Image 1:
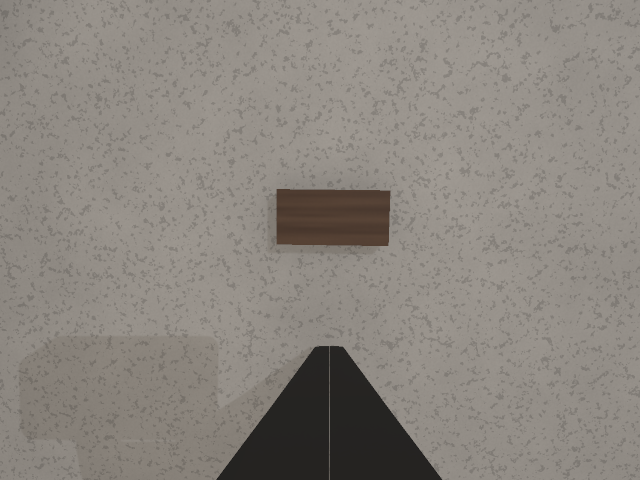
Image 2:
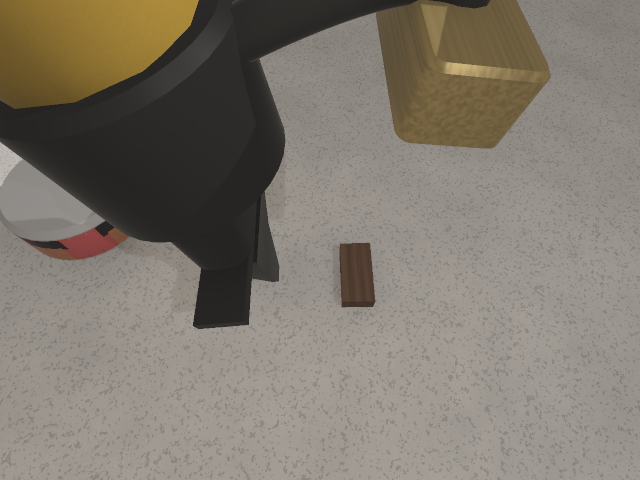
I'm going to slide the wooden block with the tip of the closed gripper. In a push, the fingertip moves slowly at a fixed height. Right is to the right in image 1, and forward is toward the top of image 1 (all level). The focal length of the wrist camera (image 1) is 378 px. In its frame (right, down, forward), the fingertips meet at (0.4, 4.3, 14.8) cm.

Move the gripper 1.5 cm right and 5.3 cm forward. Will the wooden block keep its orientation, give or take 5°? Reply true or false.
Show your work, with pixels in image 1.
The push goes from (329, 349) to (369, 214).
In image 1, it goes mostly up.
The center of mass is at (332, 216).
The push's line passes right of the center of mass.
Pushing up, right of the center of mass, turns it counterclockwise.
Answer: false

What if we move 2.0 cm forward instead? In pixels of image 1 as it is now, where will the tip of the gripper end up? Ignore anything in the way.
(329, 301)
